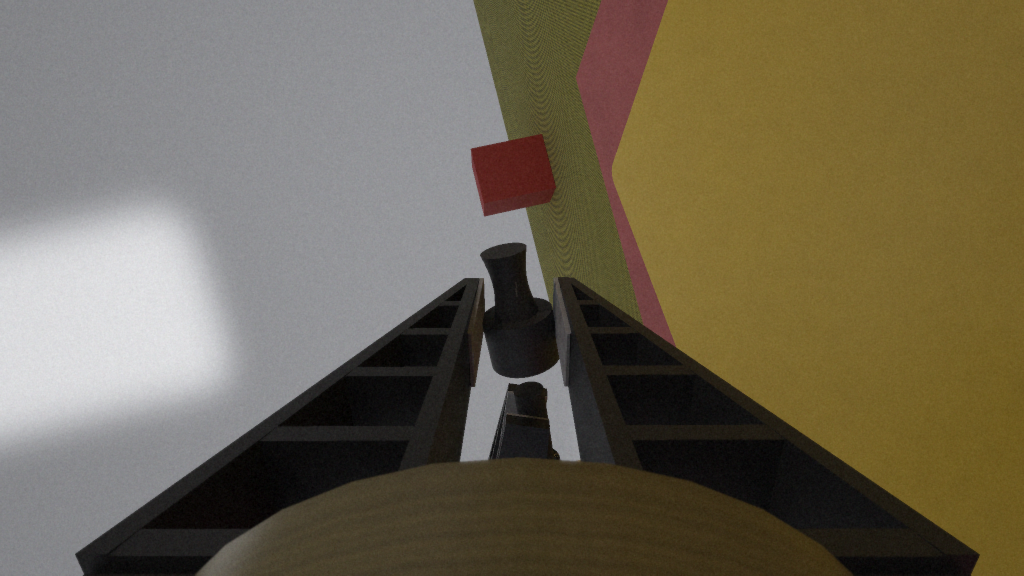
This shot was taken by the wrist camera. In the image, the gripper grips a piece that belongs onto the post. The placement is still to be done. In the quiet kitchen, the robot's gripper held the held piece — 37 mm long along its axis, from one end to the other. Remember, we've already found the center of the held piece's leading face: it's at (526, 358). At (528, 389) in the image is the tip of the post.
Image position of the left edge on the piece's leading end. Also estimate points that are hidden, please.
(492, 365)
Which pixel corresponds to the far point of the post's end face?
(527, 381)
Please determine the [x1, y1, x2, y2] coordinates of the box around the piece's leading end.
[492, 341, 560, 378]
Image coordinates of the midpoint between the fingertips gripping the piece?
(518, 299)
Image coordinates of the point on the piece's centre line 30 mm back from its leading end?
(508, 272)
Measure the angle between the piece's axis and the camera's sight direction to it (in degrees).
60 deg
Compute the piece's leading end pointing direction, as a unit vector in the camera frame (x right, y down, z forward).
[0.19, 0.91, 0.36]
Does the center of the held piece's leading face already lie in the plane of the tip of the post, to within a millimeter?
no
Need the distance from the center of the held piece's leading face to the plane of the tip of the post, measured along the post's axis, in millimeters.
18.4 mm
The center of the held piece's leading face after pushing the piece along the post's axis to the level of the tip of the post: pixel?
(534, 406)
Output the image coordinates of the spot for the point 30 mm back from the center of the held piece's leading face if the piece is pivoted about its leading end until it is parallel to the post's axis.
(511, 271)
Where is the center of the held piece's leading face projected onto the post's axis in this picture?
(521, 344)
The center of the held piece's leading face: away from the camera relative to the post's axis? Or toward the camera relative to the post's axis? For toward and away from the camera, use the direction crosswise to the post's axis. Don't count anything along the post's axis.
toward
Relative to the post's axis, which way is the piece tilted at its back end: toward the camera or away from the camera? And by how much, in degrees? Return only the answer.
toward, 1 deg
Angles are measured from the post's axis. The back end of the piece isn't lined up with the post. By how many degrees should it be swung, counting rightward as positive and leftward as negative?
+2°
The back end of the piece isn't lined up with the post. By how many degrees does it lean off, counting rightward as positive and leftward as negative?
-2°
